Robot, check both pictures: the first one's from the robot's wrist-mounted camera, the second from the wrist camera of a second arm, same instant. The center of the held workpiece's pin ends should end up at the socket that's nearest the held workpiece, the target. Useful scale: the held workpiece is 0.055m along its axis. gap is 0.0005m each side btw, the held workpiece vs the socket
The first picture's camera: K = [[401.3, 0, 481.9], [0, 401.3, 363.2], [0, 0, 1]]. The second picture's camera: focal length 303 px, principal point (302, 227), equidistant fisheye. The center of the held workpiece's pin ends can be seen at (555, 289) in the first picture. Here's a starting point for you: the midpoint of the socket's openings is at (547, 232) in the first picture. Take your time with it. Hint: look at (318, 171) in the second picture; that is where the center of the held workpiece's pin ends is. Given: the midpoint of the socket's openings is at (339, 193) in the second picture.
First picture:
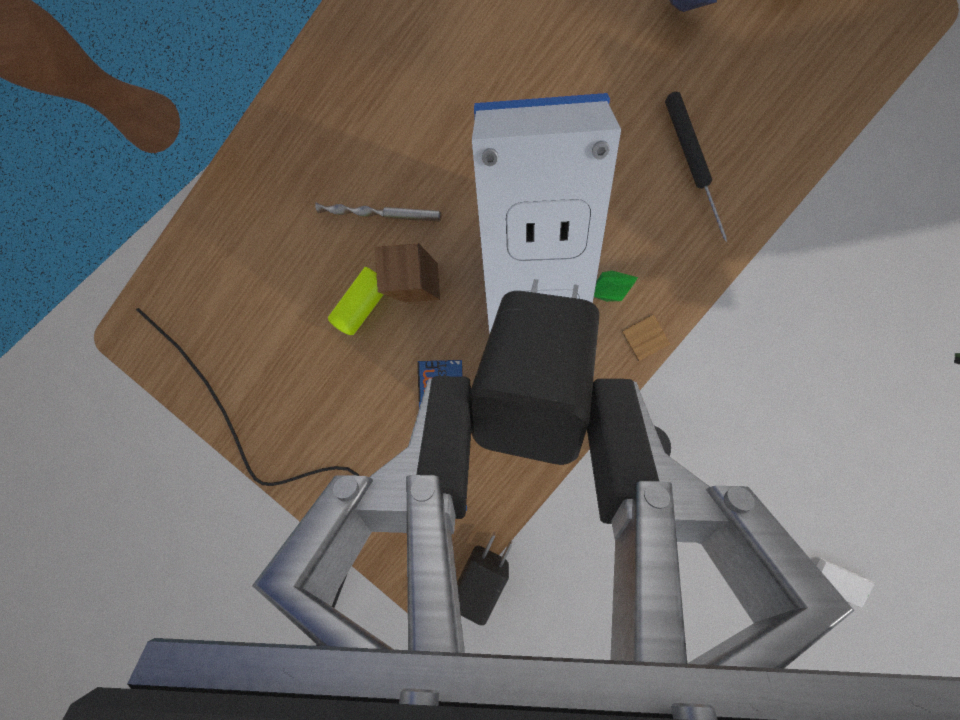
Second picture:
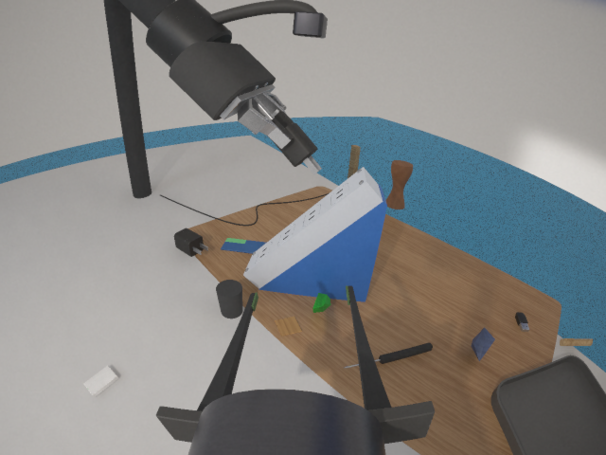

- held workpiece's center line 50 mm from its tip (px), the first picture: (527, 416)
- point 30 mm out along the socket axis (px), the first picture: (553, 281)
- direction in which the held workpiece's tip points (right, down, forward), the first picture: [0.25, -0.74, 0.63]
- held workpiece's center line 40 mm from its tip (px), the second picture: (293, 141)
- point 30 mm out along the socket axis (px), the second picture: (320, 173)
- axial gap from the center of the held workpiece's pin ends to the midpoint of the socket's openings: 33.0 mm
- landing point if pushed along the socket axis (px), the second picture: (339, 194)
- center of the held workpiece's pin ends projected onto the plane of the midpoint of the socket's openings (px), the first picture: (548, 234)
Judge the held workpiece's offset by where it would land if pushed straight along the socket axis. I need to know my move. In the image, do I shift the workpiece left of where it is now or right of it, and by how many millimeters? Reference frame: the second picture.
Right of it, 1.0 mm
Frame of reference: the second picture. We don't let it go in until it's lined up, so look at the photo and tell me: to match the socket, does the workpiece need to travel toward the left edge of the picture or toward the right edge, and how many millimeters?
Toward the right edge, 1.0 mm
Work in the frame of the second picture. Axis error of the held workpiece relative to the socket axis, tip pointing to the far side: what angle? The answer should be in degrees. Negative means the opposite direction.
-11
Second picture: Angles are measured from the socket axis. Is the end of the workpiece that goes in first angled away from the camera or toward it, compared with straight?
toward
